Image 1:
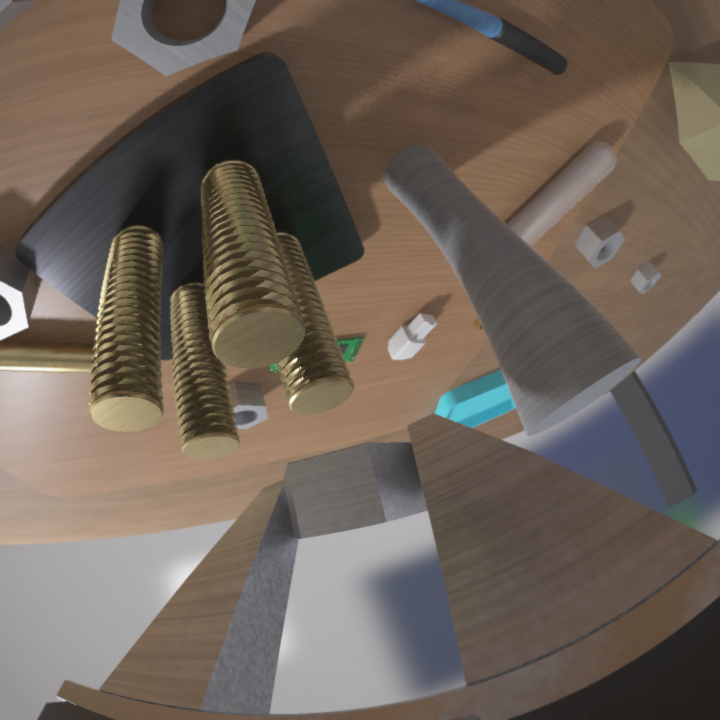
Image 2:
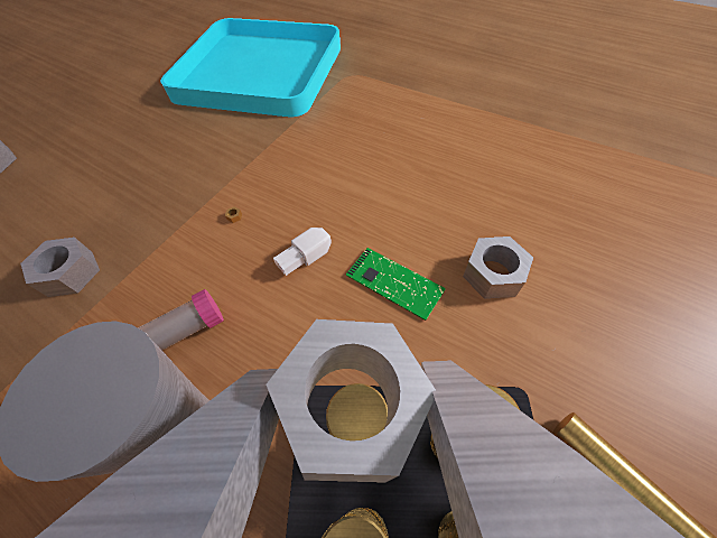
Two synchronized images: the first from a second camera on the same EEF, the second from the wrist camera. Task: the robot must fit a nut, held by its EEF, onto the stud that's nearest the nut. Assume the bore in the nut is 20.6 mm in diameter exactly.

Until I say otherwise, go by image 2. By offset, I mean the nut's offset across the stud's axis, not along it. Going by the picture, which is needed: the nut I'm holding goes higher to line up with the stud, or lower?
higher
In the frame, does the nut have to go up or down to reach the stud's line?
It has to go up in the frame.
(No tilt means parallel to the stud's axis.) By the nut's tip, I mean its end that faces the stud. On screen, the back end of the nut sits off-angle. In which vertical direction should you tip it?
Down
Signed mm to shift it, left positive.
-1.4 mm
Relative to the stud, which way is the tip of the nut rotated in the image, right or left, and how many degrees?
Left, 8 degrees
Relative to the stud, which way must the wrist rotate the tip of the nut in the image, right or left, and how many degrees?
Right, 8 degrees
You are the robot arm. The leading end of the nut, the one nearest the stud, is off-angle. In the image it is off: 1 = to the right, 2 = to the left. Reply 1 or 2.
2
